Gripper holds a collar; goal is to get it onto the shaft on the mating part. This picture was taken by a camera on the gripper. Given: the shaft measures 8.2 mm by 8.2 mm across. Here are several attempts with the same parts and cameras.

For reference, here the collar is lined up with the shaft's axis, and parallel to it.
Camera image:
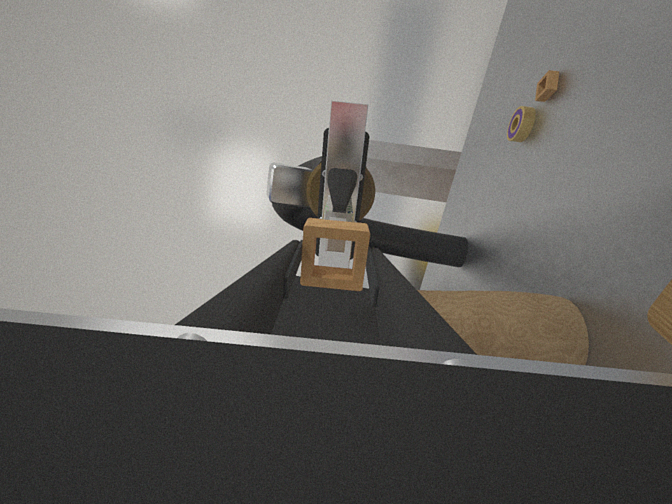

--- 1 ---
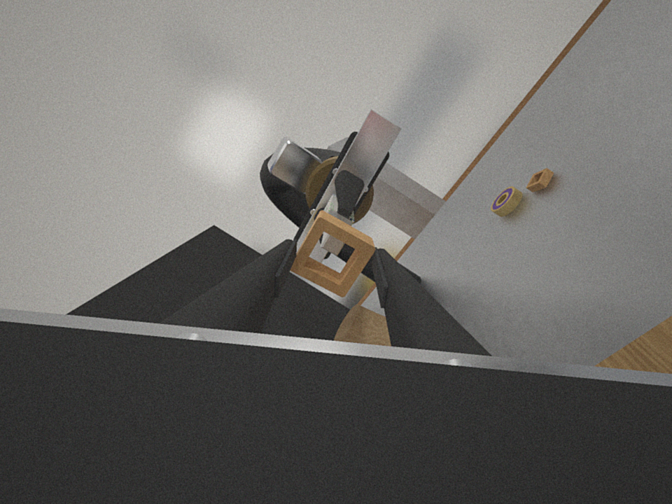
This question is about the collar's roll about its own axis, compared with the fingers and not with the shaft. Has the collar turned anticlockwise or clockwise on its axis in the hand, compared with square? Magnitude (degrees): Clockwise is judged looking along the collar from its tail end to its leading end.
clockwise, 24°
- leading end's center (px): (332, 248)

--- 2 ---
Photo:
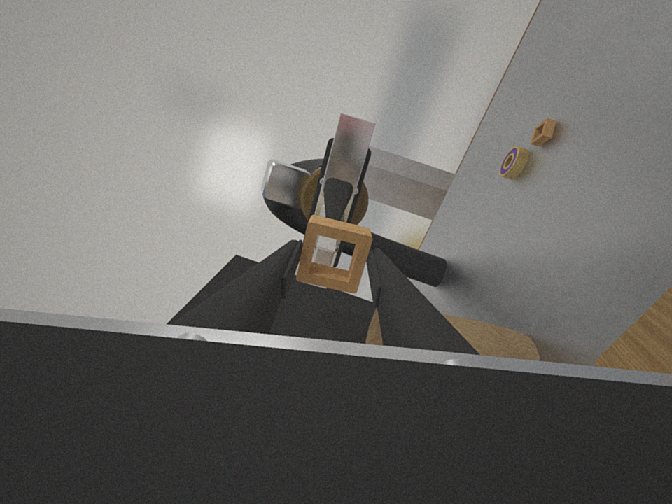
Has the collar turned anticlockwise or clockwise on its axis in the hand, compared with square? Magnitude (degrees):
clockwise, 8°
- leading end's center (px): (334, 249)

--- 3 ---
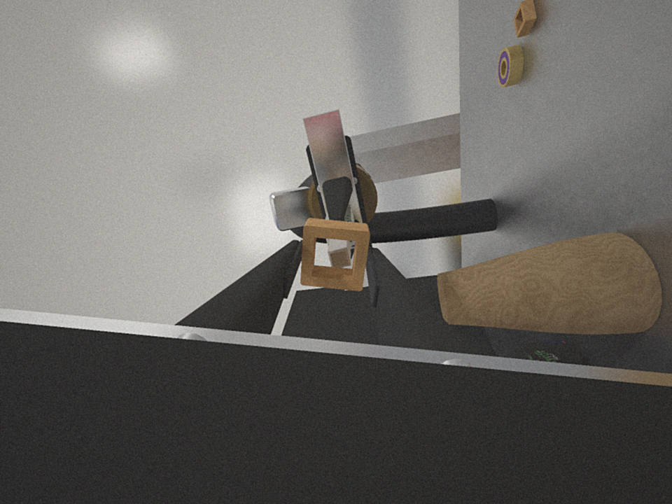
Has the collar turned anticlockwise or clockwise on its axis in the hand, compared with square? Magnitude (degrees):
0°
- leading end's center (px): (334, 249)

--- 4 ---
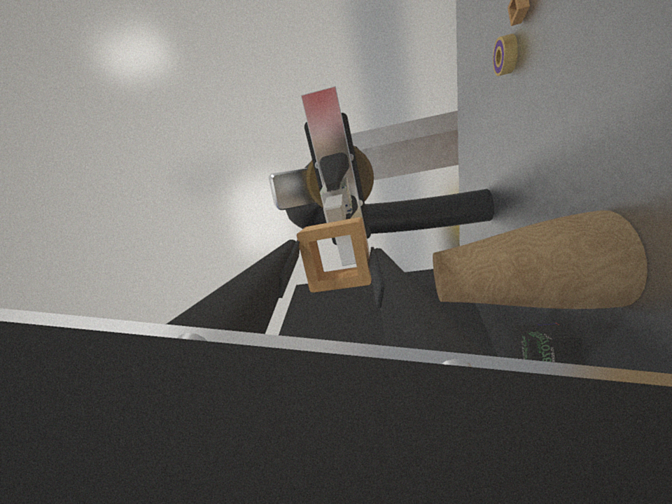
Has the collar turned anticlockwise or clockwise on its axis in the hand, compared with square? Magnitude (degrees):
anticlockwise, 18°
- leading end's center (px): (338, 250)

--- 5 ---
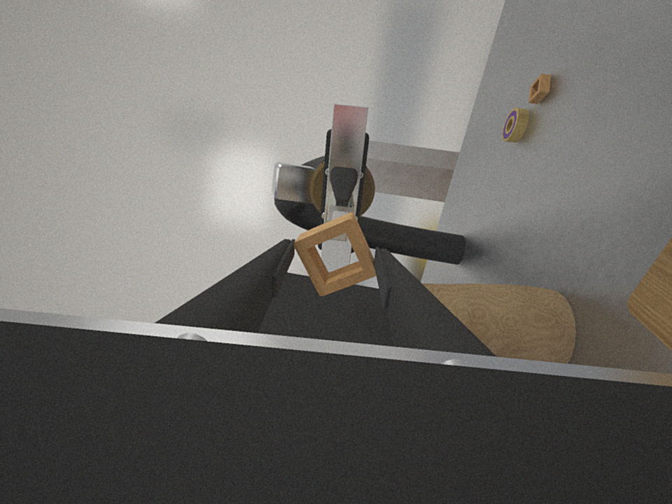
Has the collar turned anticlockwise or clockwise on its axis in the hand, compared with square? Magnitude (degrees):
anticlockwise, 30°
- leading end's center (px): (337, 249)

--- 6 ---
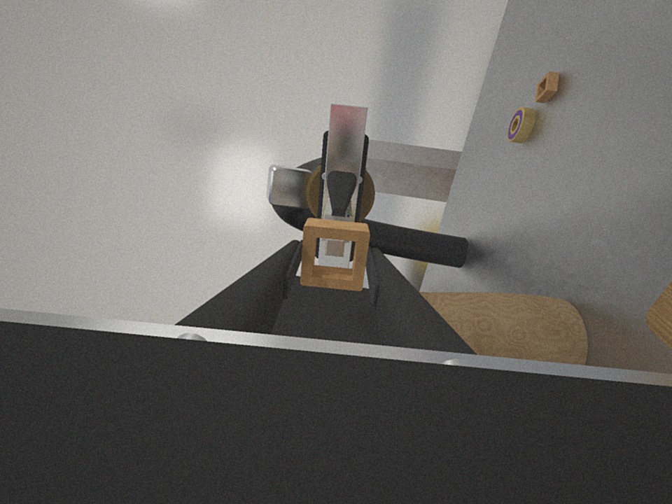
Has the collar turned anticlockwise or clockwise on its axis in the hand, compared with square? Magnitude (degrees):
0°
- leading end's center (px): (335, 249)

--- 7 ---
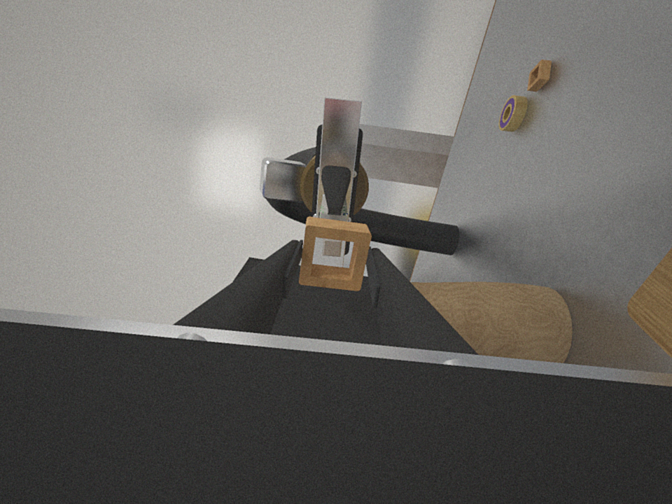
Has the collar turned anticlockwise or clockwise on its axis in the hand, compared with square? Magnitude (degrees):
clockwise, 3°
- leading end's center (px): (333, 248)
